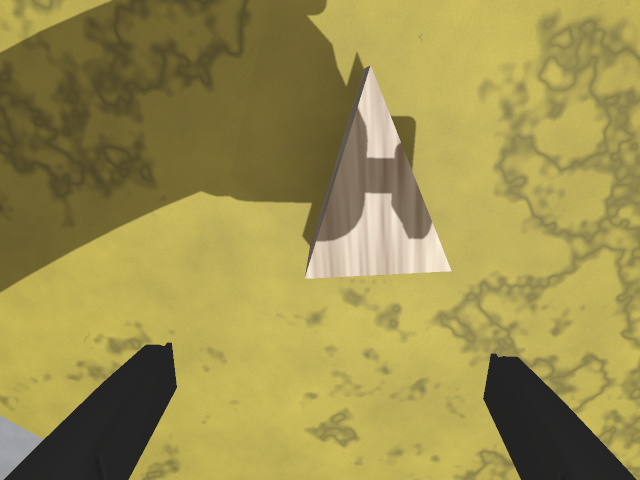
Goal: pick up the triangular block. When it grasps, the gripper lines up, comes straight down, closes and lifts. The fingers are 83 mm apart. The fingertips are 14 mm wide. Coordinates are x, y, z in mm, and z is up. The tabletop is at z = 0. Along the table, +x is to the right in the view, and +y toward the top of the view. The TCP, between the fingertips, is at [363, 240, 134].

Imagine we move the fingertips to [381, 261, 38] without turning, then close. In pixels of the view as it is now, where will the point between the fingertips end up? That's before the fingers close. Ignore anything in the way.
[372, 201]

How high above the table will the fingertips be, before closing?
38 mm

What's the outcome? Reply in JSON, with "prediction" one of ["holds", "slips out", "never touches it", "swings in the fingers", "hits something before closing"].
{"prediction": "holds"}
